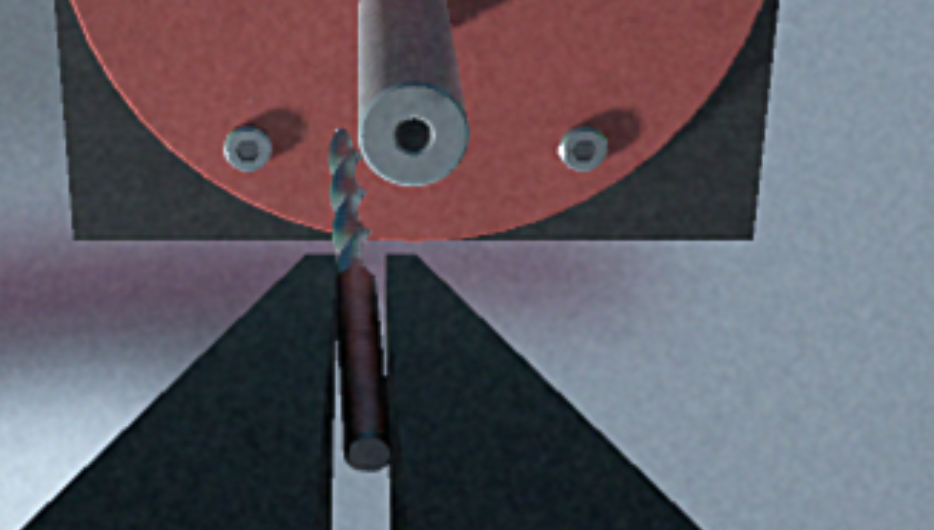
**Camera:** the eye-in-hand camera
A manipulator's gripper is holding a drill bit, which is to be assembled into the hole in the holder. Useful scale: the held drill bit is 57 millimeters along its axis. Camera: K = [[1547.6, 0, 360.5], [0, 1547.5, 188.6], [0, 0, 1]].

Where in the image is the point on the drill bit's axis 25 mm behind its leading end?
(352, 250)
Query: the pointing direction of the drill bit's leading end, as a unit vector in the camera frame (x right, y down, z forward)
[-0.04, -0.41, 0.91]
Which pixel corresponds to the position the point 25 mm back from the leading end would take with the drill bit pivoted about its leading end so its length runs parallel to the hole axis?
(341, 245)
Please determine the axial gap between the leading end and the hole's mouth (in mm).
3.4
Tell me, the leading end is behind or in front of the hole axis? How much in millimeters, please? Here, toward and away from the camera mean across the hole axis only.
0.9 mm in front
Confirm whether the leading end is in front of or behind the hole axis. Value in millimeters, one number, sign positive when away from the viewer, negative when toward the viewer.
-0.9
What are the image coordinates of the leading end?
(344, 142)
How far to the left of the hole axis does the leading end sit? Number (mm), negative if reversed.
7.2
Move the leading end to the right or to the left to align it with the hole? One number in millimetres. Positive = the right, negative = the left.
7.2
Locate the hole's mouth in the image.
(413, 136)
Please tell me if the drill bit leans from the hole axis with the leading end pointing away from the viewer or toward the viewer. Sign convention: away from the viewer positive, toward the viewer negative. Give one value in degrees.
-1
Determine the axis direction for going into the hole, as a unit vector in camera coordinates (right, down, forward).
[0.00, -0.39, 0.92]
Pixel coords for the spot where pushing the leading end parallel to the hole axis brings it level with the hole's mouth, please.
(344, 130)
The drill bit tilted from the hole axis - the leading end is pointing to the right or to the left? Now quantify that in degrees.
2° left
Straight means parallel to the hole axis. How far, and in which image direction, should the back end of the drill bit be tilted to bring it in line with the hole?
2° to the left
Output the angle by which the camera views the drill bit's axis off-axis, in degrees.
22
